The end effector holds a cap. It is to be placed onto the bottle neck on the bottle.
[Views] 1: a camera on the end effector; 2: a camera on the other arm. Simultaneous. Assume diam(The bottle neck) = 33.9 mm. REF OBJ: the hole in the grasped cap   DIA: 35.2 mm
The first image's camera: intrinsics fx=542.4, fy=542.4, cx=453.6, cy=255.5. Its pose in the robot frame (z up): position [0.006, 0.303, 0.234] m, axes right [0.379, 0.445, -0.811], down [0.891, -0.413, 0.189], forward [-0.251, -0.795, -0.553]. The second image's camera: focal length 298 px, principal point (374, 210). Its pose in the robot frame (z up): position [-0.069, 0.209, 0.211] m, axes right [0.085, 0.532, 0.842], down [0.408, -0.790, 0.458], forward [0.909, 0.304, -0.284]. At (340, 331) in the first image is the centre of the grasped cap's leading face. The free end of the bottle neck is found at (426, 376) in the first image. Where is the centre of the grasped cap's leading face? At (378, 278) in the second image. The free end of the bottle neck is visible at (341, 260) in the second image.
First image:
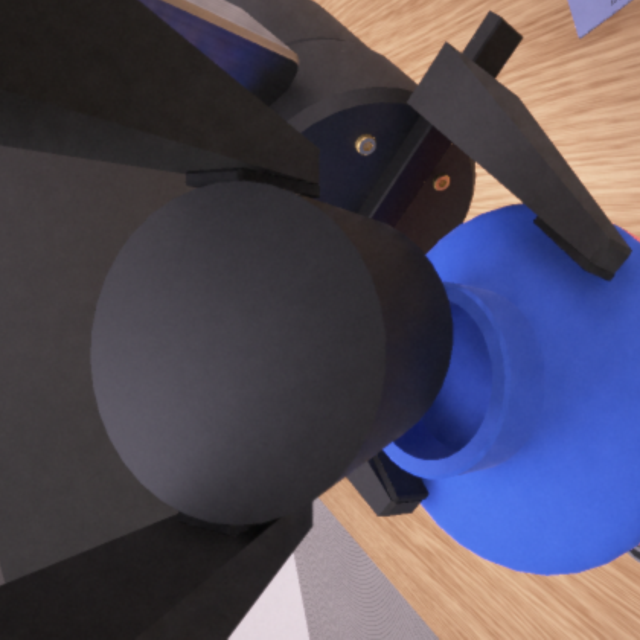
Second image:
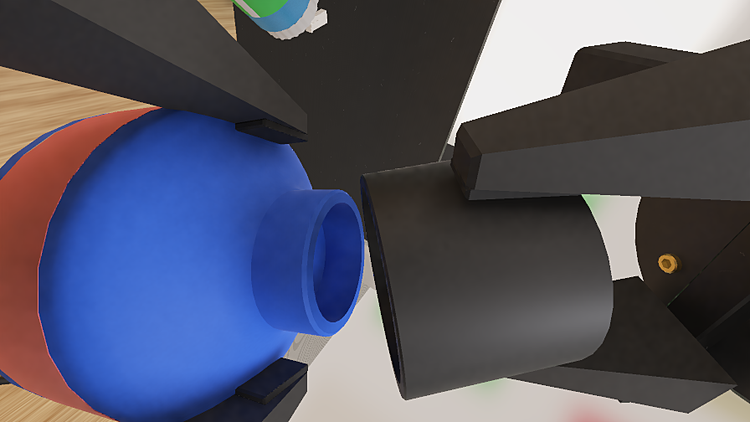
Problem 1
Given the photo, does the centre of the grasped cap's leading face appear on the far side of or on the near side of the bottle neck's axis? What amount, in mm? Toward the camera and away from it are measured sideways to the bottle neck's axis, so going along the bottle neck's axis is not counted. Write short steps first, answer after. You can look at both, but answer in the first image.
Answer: The first image: leading end at (340, 331), bottle neck at (426, 376)
The second image: leading end at (378, 278), bottle neck at (341, 260)
Let g be the gap along the axis, d the offset away from the first image's camera, and s the offset downward in the first image
s ≈ -7.0 mm
In the first image it looks 14.5 mm out along the axis: 0.65 g + 0.76 d + 0.04 s = 14.5
In the second image it looks 7.1 mm out along the axis: 0.92 g - 0.24 d + 0.32 s = 7.1
Solving: g = 12.4 mm, d = 8.8 mm
Final answer: 8.8 mm to the far side
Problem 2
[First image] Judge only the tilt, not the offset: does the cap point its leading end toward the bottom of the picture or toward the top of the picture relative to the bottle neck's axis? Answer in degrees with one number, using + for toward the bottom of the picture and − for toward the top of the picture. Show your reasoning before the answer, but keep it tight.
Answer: Leading end at (340, 331)
20 mm back along its center line: (272, 342)
If it were straight, that would be at (229, 323)
The difference has a component of 17.9 px toward the bottom of the picture
At about 7.4 px/mm, that's 17.9 / 7.4 = 2.4 mm
Its back end leans asin(2.4 / 20) = 7° that way, so its leading end points toward the top of the picture
Final answer: -7
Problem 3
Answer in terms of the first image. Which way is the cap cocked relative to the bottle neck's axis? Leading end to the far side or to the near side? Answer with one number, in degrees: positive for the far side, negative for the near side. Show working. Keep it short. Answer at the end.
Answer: If it were straight, the cap would be seen about 50° from end-on
It's seen about 26° from end-on
Its back end leans 50 - 26 = 24° to the near side, so its leading end points to the far side
Final answer: 24
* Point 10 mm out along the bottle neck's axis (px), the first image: (385, 376)
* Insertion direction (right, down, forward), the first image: [0.61, 0.17, 0.77]
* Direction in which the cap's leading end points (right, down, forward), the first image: [0.25, 0.07, 0.97]
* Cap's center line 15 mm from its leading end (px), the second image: (454, 264)
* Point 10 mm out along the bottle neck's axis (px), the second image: (382, 263)
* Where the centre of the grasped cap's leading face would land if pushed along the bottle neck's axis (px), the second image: (319, 274)
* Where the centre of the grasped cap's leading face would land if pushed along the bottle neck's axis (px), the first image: (391, 335)
